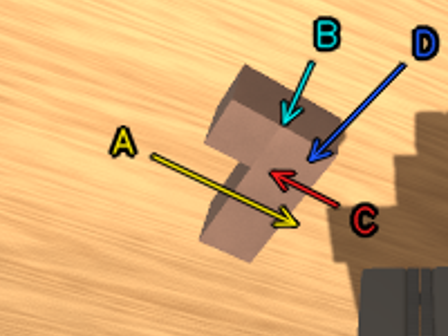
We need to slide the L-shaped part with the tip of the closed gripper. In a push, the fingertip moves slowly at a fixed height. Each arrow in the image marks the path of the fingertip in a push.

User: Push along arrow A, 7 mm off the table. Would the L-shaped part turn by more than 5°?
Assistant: Yes.
